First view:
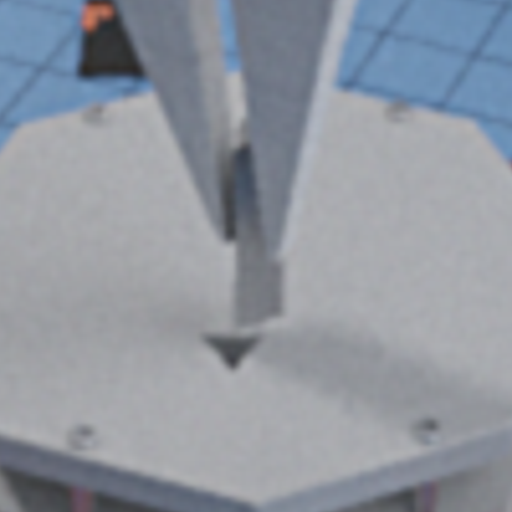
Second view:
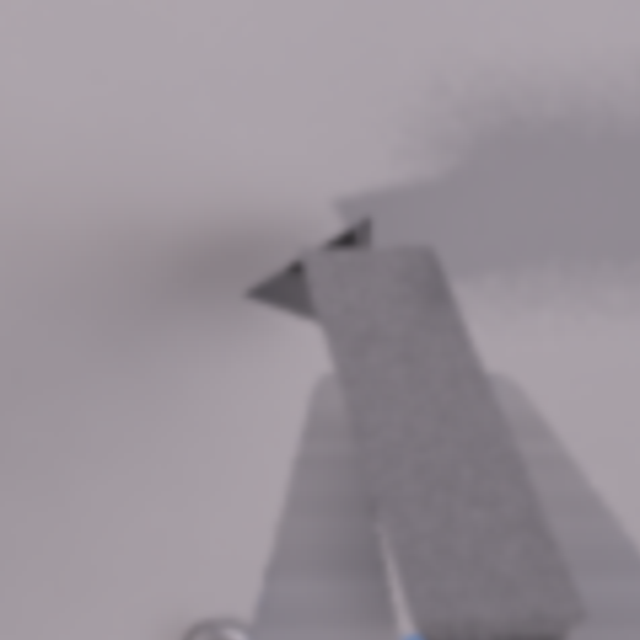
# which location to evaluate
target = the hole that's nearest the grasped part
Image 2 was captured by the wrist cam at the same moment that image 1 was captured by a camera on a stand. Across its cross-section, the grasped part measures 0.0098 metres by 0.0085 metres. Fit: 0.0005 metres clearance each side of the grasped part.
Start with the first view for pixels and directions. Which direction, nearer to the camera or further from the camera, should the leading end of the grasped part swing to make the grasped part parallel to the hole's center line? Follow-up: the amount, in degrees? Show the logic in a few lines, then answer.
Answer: If it were straight, the grasped part would be seen about 50° from end-on
It's seen about 51° from end-on
Its tail end leans 51 - 50 = 1° further from the camera, so its leading end points nearer to the camera
=> further, 1°
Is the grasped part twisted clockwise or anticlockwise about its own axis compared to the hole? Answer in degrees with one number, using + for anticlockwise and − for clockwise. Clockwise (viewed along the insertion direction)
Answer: -35
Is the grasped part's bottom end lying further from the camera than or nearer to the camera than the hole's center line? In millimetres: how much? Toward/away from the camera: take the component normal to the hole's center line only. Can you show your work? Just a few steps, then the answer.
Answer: The first view: leading end at [251, 317], hole at [232, 347]
The second view: leading end at [361, 276], hole at [328, 286]
Let g be the gap along the axis, d the offset away from the first view's camera, and s the offset to the right in the first view
s ≈ 3.3 mm
In the first view it looks 5.3 mm out along the axis: 0.77 g + 0.64 d = 5.3
In the second view it looks -0.1 mm out along the axis: 0.55 g - 0.8 d - 0.24 s = -0.1
Solving: g = 4.8 mm, d = 2.5 mm
=> further, 2.5 mm
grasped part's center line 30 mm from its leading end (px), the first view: [254, 181]
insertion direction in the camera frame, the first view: [-0.04, 0.87, 0.49]
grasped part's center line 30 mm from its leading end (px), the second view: [453, 541]
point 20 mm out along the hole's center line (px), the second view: [378, 445]
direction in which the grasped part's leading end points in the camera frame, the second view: [-0.04, -0.38, 0.93]
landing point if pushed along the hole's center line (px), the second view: [349, 241]
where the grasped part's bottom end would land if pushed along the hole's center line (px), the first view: [251, 338]
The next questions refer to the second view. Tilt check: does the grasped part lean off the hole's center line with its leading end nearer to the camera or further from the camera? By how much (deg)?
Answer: 0°
